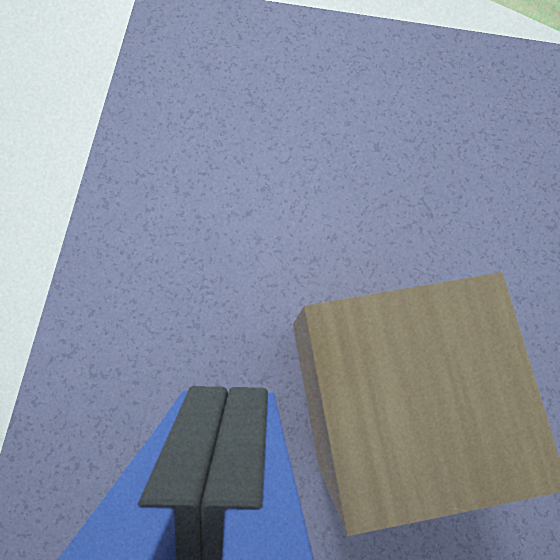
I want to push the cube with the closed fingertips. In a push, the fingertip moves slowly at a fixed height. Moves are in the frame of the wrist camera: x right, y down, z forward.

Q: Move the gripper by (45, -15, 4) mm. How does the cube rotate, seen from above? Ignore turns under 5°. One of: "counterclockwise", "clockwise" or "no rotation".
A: clockwise
